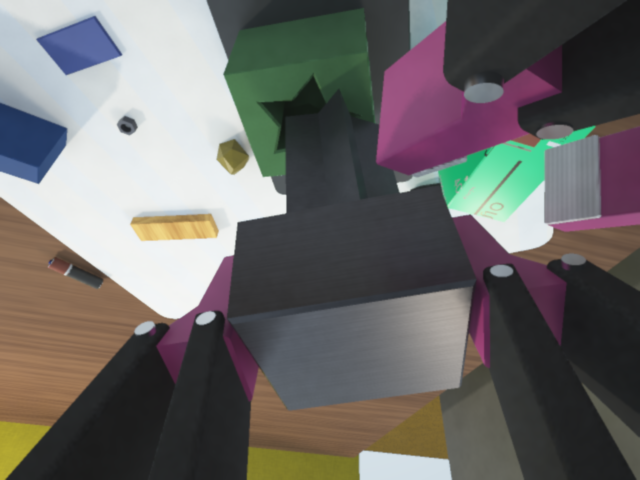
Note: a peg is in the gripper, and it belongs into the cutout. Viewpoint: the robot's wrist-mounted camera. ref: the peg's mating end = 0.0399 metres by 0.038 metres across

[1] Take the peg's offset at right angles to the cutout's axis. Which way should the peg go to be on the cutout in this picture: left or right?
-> left
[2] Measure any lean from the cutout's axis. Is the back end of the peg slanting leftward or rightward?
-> It slants rightward.
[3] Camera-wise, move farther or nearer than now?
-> Nearer
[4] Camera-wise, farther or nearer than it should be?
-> Farther
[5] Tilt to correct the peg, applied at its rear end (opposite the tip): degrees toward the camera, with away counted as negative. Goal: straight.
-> -3.2°
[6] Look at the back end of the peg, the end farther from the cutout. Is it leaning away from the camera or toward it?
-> Toward it
